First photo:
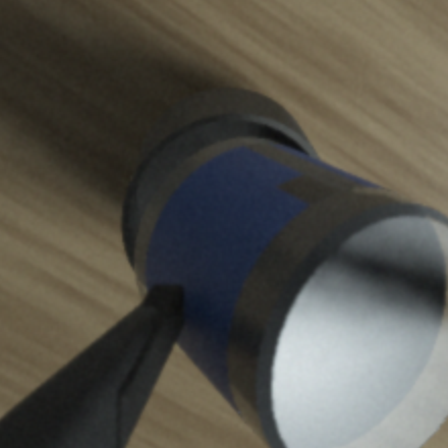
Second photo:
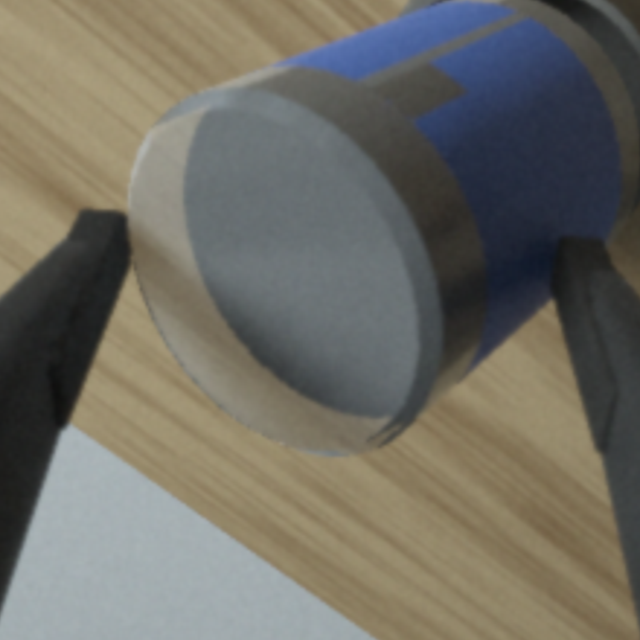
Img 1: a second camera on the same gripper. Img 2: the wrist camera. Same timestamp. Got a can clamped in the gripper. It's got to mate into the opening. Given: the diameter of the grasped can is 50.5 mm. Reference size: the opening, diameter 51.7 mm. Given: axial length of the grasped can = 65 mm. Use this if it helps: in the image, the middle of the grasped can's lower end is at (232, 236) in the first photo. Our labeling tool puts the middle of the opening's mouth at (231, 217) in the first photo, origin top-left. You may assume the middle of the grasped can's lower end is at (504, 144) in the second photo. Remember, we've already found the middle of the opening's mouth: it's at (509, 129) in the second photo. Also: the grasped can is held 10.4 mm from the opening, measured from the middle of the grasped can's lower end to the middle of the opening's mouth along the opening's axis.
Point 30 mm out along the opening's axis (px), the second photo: (490, 197)
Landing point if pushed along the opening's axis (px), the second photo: (510, 122)
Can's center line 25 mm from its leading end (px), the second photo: (428, 190)
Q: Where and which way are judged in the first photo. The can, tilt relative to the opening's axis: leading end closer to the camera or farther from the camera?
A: Closer
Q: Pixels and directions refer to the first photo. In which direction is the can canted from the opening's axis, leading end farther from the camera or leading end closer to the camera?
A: Closer
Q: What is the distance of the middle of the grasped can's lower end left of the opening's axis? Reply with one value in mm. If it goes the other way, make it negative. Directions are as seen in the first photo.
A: 0.3
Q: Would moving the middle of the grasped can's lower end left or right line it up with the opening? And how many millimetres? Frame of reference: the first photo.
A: 0.3 mm right
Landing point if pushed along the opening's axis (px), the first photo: (231, 222)
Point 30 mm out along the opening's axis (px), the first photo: (237, 260)
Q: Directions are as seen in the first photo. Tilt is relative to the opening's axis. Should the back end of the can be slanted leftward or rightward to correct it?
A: It should be slanted leftward.
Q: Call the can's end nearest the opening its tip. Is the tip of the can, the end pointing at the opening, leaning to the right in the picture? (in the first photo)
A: No
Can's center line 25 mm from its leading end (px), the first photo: (280, 270)
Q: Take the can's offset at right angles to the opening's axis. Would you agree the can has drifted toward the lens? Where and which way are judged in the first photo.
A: No
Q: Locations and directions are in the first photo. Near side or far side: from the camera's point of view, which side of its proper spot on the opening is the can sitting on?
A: Far side
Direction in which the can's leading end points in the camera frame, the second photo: [0.54, -0.44, 0.72]
